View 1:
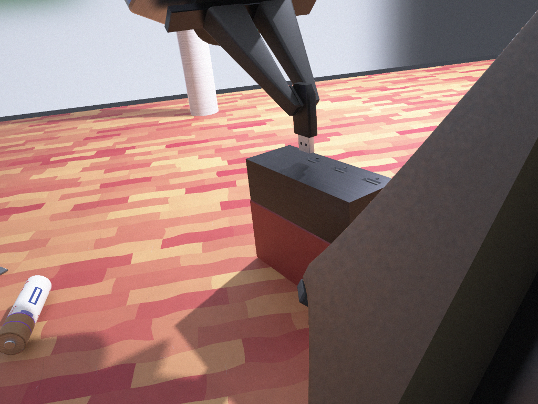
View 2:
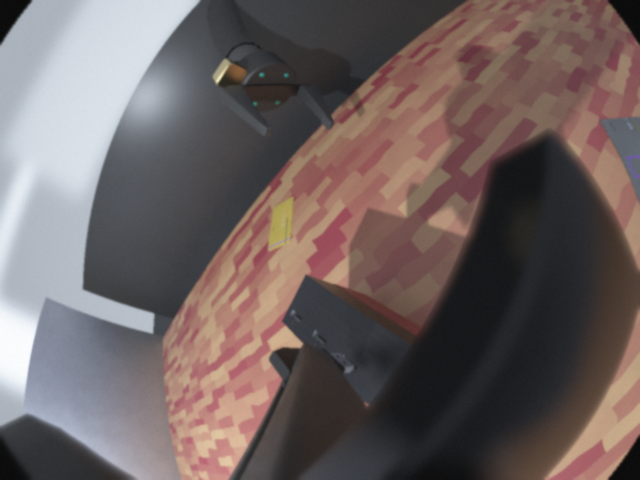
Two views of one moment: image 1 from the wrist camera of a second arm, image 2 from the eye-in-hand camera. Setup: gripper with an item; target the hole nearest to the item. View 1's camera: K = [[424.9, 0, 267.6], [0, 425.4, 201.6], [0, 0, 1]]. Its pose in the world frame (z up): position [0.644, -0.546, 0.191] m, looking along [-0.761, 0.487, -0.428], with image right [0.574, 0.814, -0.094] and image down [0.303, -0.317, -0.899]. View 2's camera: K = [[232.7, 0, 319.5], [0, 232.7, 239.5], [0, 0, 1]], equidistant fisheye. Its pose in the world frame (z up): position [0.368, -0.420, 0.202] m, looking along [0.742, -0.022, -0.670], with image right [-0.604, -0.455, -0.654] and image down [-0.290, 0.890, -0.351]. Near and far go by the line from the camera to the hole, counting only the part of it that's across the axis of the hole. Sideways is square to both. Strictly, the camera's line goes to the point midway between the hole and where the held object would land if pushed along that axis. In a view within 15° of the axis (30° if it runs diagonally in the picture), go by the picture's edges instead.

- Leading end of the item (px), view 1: [306, 151]
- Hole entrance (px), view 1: [311, 160]
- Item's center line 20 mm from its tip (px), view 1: [304, 122]
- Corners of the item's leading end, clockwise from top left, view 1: [298, 150], [303, 148], [314, 152], [309, 153]
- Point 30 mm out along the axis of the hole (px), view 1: [309, 118]
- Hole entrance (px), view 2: [348, 364]
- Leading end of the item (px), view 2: [345, 362]
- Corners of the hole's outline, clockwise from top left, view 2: [343, 355], [357, 367], [353, 373], [339, 361]
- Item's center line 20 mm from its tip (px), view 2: [321, 364]
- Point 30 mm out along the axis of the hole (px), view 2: [312, 367]
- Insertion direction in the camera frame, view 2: [0.65, 0.35, 0.67]
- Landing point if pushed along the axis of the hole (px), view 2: [352, 361]
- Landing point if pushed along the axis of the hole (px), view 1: [307, 161]
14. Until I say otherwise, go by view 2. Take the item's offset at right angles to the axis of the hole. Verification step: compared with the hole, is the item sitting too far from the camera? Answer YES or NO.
NO
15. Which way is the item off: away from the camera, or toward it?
toward
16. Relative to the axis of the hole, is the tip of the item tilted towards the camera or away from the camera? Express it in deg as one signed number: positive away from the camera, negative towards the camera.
0
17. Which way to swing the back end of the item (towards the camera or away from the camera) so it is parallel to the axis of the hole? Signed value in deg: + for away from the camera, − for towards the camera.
0
